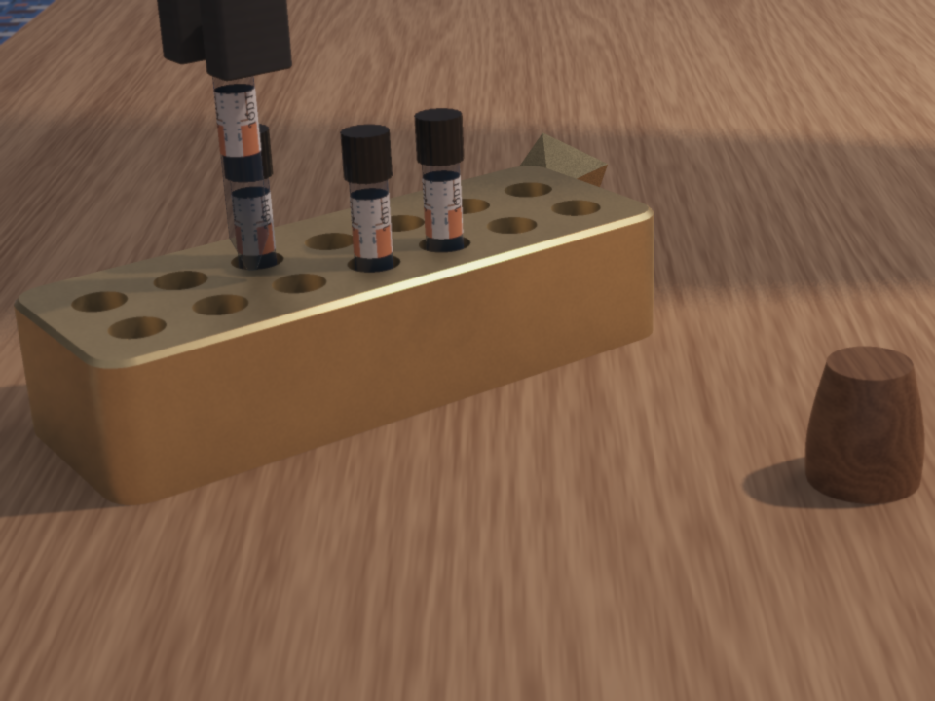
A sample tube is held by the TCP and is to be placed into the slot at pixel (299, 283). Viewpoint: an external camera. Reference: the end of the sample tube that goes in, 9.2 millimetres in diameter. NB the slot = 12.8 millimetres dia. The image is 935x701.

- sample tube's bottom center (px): (252, 269)
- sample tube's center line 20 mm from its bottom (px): (244, 187)
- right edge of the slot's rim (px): (326, 280)
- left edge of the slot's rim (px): (271, 285)
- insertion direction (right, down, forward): [0.04, 0.92, 0.40]
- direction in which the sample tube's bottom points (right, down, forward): [0.04, 0.92, 0.40]
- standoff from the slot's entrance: 3 mm
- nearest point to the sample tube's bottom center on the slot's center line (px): (298, 272)
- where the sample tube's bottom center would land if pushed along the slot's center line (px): (253, 280)

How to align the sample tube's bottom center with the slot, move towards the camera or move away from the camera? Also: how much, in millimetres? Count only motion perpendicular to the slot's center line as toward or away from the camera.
5 mm towards

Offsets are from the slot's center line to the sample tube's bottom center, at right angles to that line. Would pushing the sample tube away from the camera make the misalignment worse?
Yes
